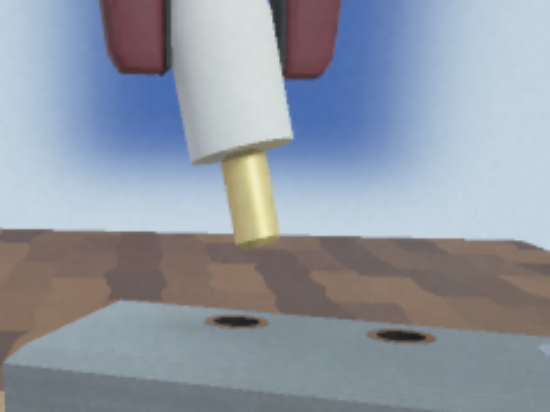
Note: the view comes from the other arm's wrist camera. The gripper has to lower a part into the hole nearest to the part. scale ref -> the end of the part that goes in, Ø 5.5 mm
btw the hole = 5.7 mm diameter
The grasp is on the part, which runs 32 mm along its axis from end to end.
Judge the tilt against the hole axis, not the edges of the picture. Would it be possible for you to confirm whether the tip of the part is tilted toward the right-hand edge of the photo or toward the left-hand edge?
It is tilted toward the right-hand edge.

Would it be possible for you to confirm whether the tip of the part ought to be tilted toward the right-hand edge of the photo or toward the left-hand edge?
It ought to be tilted toward the left-hand edge.

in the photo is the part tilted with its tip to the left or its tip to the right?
right

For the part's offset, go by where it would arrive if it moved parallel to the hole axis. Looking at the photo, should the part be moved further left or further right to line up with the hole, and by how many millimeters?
Further left, 2 mm

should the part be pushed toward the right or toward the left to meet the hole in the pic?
toward the left

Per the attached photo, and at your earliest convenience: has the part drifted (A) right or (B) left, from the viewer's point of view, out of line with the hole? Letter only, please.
A

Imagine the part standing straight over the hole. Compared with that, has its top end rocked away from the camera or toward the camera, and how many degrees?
Away from the camera, 8 degrees.

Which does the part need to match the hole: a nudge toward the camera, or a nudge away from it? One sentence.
It needs a nudge toward the camera.
